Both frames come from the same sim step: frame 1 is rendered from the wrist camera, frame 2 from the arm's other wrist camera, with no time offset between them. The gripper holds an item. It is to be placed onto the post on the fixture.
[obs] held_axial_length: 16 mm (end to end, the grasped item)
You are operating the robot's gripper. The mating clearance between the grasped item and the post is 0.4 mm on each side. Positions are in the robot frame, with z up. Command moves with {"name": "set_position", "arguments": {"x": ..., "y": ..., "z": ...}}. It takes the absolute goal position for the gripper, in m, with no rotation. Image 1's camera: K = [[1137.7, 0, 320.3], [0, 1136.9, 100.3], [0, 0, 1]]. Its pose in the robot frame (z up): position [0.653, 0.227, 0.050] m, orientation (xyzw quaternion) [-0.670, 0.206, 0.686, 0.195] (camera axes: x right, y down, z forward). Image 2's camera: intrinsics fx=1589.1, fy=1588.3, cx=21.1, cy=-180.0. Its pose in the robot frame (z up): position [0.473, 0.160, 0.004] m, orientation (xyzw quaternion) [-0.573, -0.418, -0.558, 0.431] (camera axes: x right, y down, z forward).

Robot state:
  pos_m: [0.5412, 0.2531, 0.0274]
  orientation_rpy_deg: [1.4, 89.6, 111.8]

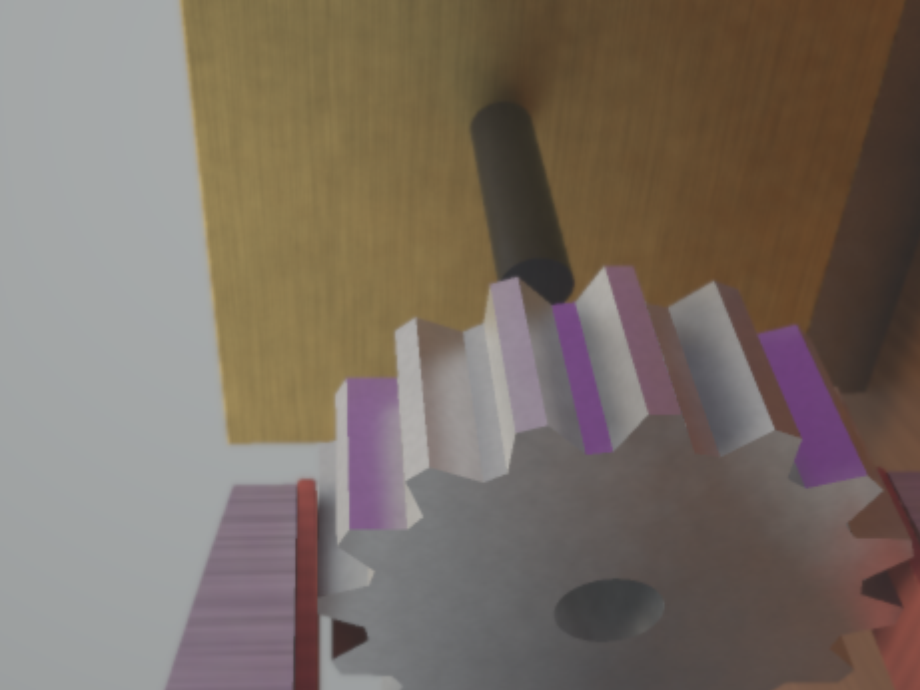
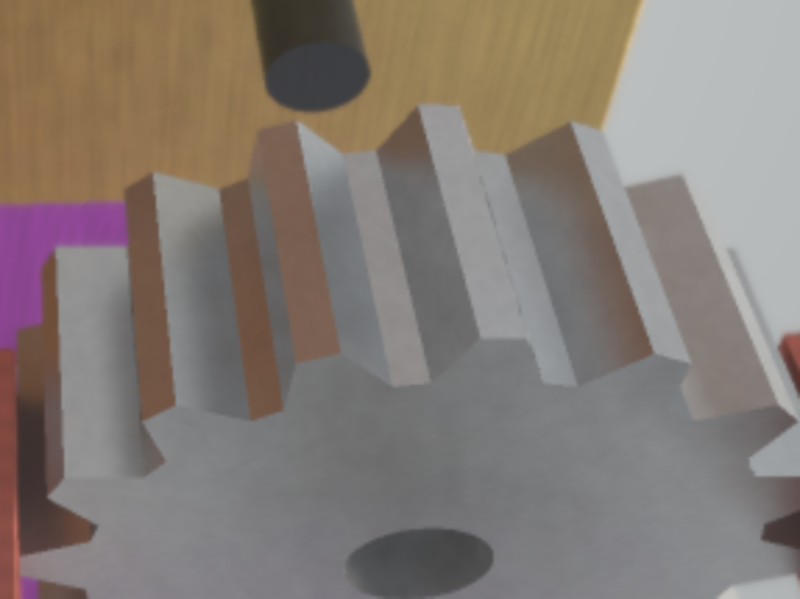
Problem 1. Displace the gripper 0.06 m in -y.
{"name": "set_position", "arguments": {"x": 0.5412, "y": 0.1931, "z": 0.0274}}
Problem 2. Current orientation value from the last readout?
[1.4, 89.6, 111.8]
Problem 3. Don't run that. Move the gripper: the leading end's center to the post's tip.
{"name": "set_position", "arguments": {"x": 0.5316, "y": 0.2754, "z": 0.0274}}
